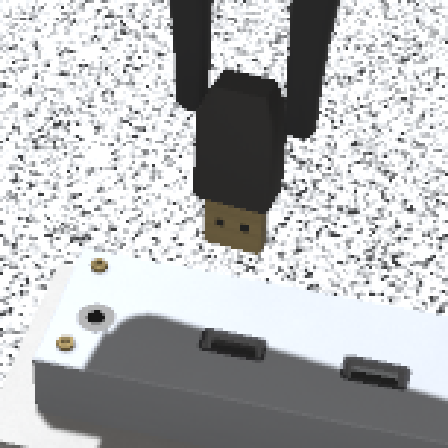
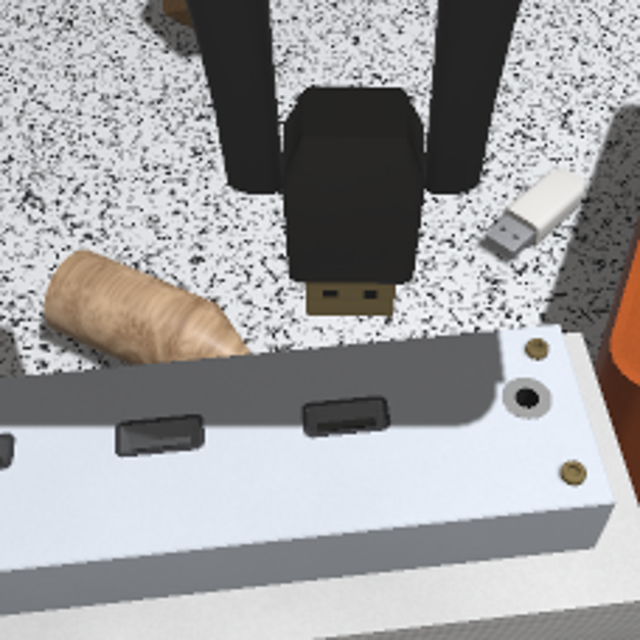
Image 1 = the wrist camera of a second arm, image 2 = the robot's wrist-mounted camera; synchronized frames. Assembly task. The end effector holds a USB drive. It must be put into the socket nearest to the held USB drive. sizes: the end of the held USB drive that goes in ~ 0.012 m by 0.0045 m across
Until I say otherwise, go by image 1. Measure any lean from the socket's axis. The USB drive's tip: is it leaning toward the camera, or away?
toward

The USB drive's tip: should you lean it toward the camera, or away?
away

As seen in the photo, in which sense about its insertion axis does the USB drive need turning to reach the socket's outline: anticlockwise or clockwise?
anticlockwise

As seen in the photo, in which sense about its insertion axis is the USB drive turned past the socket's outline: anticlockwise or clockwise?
clockwise
